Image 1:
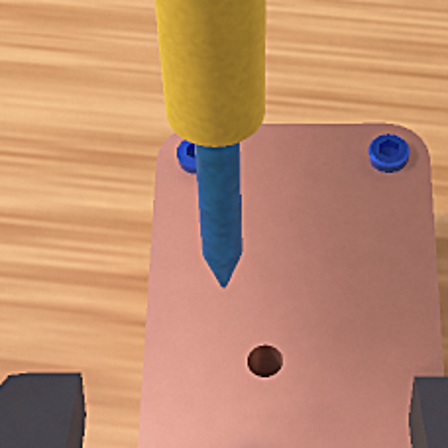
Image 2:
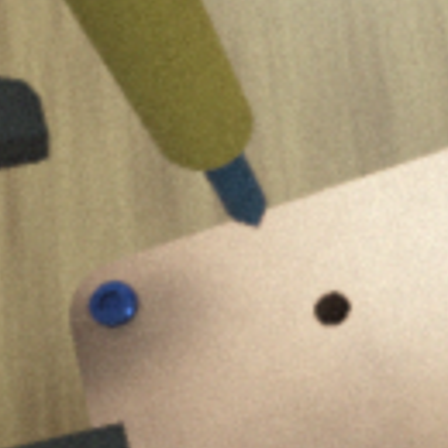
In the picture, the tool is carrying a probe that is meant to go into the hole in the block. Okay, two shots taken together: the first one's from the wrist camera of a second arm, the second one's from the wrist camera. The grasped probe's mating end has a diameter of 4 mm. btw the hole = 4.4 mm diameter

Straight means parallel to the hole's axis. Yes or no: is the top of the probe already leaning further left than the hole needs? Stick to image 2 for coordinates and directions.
no
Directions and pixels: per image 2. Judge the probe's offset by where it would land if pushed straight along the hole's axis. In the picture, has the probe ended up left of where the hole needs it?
Yes
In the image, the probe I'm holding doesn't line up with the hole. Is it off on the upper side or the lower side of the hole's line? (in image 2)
upper
